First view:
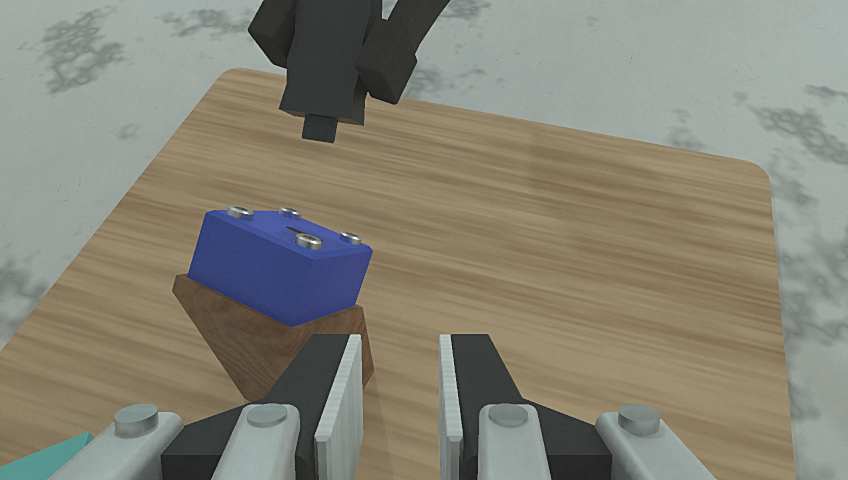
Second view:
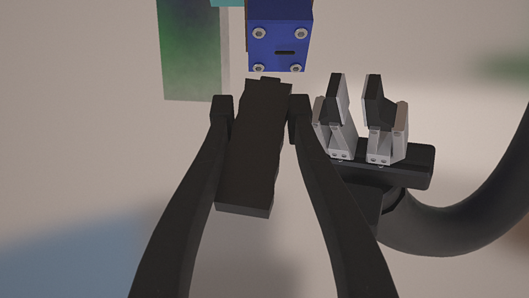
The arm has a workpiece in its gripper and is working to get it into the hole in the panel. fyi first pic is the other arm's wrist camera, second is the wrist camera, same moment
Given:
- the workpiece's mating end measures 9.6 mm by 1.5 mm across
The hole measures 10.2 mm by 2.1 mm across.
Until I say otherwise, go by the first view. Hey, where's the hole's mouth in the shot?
(304, 234)
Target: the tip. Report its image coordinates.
(317, 140)
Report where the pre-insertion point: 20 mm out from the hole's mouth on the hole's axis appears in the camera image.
(327, 160)
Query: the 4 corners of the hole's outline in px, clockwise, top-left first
(285, 227), (290, 227), (322, 240), (318, 241)
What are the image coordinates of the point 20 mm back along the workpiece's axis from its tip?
(330, 66)
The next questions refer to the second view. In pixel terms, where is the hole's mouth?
(284, 52)
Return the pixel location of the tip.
(270, 78)
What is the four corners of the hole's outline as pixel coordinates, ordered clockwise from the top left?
(275, 51), (294, 51), (294, 54), (274, 54)
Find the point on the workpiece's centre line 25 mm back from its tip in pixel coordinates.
(261, 119)
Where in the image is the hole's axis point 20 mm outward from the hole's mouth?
(286, 82)
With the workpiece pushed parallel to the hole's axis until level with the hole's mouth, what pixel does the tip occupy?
(269, 42)
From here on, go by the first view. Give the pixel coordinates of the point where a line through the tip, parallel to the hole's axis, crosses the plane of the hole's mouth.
(291, 222)
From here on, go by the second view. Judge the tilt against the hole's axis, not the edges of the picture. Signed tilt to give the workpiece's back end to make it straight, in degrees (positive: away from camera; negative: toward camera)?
+4°
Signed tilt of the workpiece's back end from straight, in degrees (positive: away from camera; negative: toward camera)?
-4°
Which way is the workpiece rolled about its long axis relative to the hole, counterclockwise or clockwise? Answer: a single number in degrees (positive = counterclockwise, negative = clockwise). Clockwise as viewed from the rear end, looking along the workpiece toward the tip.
1
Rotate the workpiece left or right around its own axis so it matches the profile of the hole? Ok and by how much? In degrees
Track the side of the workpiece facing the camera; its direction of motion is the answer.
1° right
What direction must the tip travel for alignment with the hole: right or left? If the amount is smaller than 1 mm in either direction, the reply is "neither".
right
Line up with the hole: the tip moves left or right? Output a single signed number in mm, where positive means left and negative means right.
-7.4
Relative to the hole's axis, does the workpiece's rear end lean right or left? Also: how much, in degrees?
10° left
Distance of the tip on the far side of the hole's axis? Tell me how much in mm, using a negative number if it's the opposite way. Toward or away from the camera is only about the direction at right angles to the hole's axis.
-7.3
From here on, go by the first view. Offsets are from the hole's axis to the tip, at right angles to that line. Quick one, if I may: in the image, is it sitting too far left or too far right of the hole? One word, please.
left
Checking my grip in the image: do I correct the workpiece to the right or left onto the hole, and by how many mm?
Right, 4.0 mm
